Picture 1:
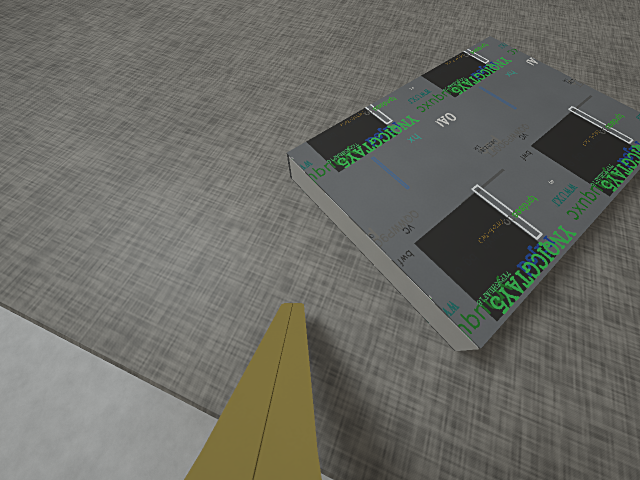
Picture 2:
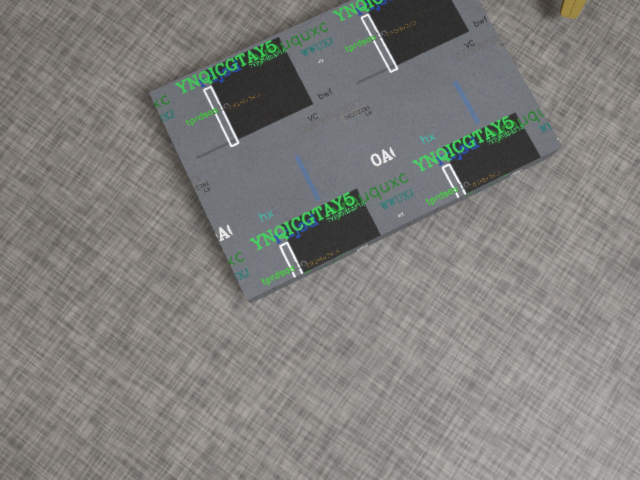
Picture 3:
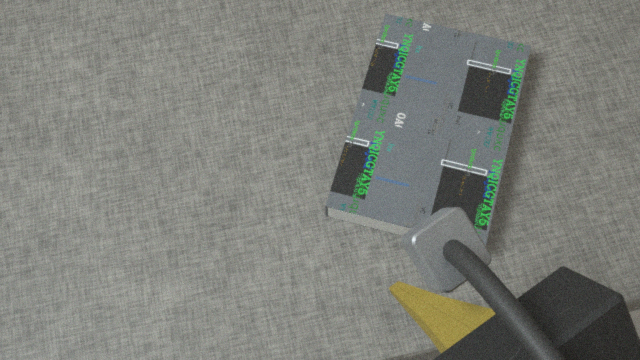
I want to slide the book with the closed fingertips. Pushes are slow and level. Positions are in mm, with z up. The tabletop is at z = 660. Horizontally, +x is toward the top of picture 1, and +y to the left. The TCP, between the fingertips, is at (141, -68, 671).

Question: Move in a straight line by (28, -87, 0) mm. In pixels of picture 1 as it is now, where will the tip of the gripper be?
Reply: (477, 248)

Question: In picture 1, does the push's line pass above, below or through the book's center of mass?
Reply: Below it

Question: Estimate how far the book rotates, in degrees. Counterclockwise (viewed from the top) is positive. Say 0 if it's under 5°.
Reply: 15
